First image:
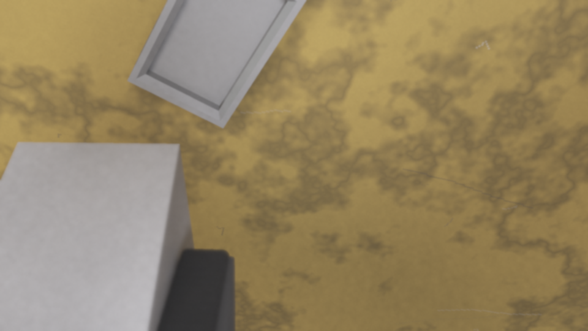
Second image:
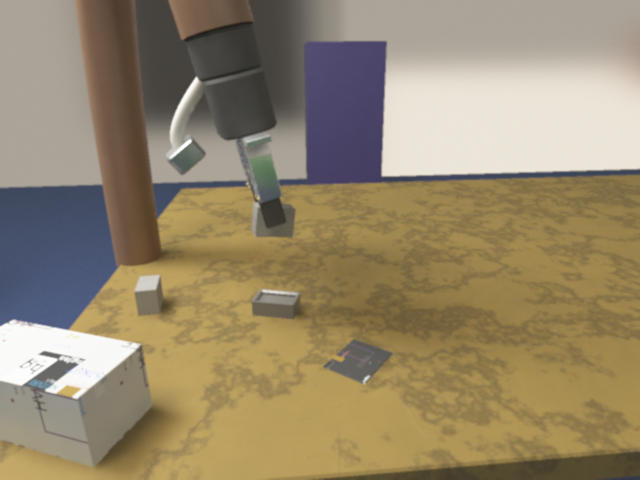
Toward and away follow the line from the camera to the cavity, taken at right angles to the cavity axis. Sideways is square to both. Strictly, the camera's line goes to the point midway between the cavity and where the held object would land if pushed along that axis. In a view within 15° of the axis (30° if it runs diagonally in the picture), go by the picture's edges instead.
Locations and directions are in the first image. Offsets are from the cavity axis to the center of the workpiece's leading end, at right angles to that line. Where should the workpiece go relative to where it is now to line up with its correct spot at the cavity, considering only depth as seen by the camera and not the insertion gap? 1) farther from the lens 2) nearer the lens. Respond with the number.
1

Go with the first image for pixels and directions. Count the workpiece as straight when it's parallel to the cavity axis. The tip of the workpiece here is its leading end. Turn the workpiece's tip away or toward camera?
away

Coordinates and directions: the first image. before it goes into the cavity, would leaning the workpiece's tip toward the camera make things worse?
yes

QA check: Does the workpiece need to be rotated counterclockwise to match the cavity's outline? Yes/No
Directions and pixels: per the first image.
No

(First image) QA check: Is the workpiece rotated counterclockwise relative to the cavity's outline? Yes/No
Yes

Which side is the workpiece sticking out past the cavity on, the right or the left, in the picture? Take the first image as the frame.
left

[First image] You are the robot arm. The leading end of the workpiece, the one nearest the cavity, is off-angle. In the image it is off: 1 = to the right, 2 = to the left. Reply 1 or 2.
2

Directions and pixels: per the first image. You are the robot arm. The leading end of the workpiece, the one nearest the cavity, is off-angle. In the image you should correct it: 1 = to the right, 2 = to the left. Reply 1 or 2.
1
